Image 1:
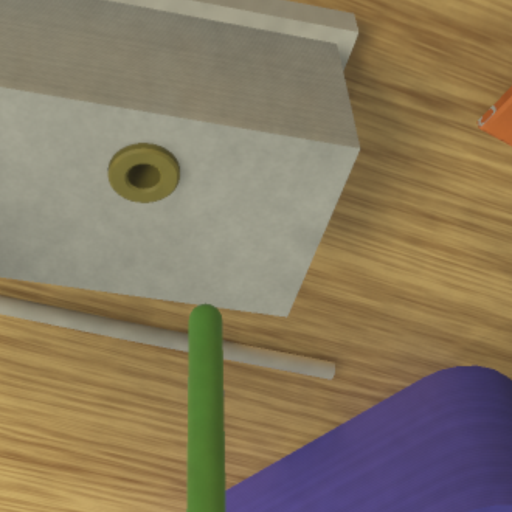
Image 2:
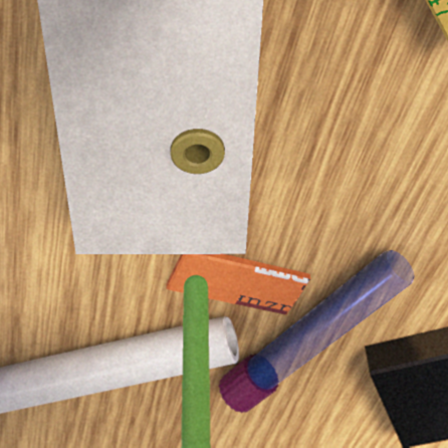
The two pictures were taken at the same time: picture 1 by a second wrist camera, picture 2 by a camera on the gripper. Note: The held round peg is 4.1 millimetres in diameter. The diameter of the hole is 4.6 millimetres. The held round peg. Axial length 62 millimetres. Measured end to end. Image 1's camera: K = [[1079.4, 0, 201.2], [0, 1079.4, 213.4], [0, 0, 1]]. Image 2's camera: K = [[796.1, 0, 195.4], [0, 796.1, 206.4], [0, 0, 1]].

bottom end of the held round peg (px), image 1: [205, 308]
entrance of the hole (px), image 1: [144, 178]
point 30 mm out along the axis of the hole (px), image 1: [142, 346]
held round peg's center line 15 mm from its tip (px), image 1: [205, 406]
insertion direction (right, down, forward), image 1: [-0.03, -0.68, 0.74]
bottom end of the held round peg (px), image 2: [195, 278]
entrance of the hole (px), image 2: [197, 155]
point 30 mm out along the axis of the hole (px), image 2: [198, 283]
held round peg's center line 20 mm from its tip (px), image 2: [195, 377]
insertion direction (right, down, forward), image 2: [-0.01, -0.70, 0.72]
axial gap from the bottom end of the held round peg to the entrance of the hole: 0.0222 m
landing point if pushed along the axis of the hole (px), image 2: [195, 187]
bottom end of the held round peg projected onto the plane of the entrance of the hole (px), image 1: [199, 189]
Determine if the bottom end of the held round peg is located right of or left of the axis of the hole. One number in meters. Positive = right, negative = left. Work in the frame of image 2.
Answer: -0.0005
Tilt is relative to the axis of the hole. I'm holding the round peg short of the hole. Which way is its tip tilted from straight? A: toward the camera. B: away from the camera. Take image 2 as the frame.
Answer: B
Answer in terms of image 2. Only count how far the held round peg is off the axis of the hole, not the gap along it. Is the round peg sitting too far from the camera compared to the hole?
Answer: Yes
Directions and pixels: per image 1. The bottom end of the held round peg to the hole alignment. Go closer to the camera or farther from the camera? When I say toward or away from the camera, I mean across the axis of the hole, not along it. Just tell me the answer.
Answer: closer
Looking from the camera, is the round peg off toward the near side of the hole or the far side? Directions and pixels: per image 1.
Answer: Far side
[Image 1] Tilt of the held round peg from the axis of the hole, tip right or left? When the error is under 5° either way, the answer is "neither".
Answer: neither
